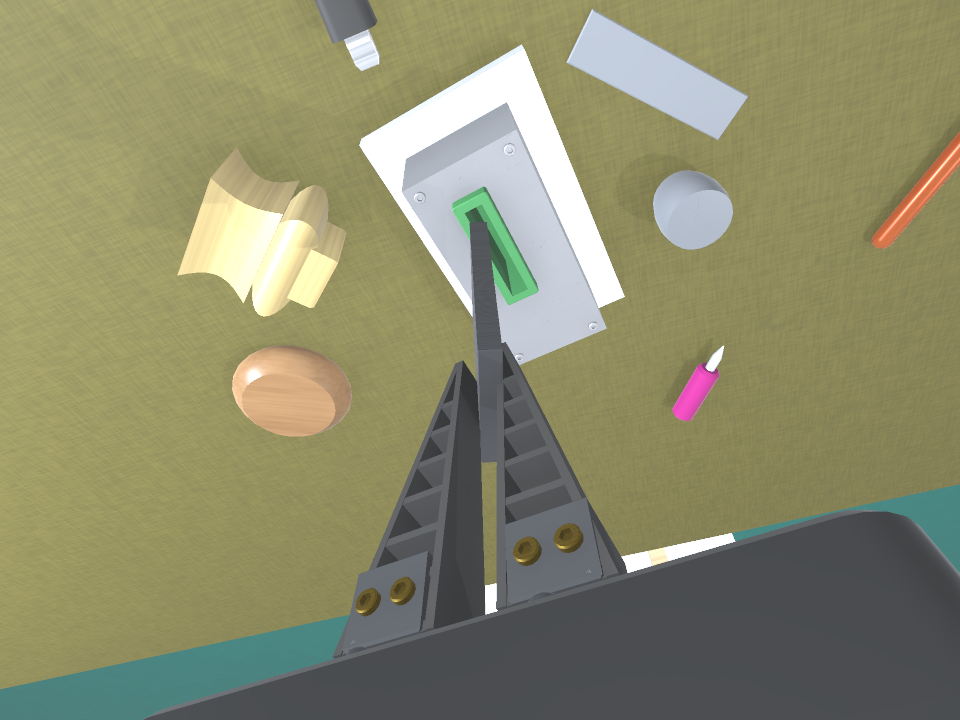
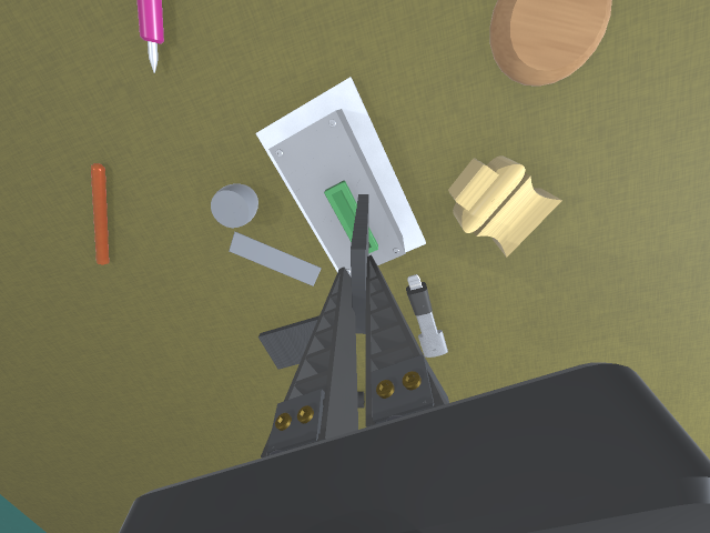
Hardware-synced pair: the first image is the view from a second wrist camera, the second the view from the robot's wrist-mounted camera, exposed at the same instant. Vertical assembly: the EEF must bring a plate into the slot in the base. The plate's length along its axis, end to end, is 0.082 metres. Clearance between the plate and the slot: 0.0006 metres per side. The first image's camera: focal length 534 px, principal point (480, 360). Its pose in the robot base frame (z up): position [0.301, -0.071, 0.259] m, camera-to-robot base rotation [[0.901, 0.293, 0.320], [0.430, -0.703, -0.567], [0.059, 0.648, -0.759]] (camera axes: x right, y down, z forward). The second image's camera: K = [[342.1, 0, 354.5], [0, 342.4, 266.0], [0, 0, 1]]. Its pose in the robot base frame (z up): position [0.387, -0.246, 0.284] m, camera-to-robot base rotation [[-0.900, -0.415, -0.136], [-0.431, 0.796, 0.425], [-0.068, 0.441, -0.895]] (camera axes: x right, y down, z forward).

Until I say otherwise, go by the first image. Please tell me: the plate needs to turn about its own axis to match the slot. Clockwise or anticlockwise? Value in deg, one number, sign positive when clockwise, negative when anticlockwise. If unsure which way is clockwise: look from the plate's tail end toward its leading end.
-26

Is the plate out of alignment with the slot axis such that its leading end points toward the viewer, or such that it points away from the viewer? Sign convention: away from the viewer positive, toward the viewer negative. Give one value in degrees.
2

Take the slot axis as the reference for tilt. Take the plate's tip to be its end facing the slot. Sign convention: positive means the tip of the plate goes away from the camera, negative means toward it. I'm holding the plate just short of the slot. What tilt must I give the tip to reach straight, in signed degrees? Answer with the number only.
-2

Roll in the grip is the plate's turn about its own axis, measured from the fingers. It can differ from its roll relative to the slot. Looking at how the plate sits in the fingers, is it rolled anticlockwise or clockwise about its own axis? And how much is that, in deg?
clockwise, 26 deg

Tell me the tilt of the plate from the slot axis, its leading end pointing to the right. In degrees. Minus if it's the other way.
1

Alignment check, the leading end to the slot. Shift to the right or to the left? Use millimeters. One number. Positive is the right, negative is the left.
9
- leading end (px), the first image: (479, 273)
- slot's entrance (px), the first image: (498, 253)
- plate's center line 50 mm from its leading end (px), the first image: (485, 346)
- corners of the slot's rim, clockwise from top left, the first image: (464, 213), (481, 204), (528, 289), (512, 296)
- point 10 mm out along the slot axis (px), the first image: (500, 265)
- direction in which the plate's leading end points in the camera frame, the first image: [-0.04, -0.62, 0.78]
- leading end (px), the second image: (363, 227)
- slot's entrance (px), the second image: (352, 221)
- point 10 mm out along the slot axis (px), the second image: (351, 226)
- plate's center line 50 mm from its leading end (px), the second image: (361, 262)
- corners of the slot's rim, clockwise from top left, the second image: (331, 194), (341, 189), (371, 247), (361, 251)
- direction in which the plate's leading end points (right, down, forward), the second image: [0.05, -0.47, 0.88]
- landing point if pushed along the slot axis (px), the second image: (364, 220)
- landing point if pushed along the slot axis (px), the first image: (477, 256)

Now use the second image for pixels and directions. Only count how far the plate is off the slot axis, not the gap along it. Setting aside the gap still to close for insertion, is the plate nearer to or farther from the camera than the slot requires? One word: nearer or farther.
nearer
